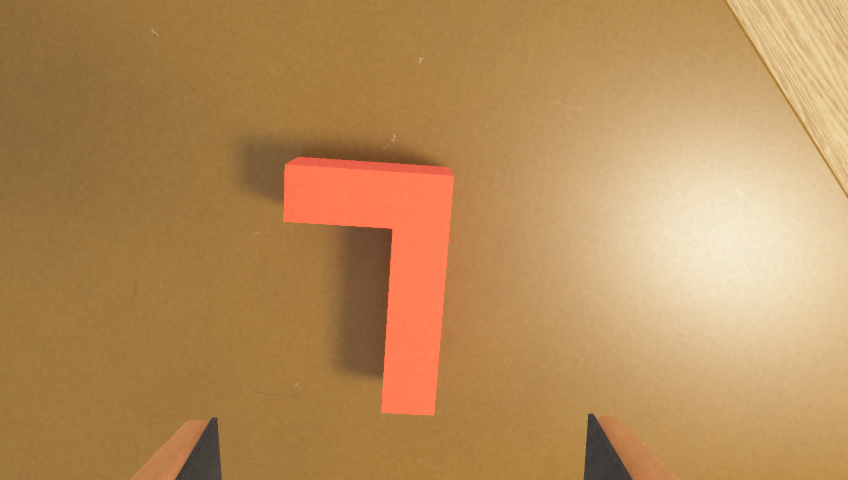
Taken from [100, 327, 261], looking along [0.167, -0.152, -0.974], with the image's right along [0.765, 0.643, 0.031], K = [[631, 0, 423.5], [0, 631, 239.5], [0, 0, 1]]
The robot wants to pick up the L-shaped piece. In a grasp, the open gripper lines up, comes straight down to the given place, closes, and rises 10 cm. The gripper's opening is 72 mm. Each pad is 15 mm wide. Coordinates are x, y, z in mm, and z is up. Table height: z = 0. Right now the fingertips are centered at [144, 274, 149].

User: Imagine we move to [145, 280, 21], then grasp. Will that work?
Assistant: Yes

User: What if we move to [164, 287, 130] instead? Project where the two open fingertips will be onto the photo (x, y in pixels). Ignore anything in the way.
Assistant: [349, 416] and [662, 413]

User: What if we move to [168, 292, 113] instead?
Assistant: [379, 378] and [658, 376]
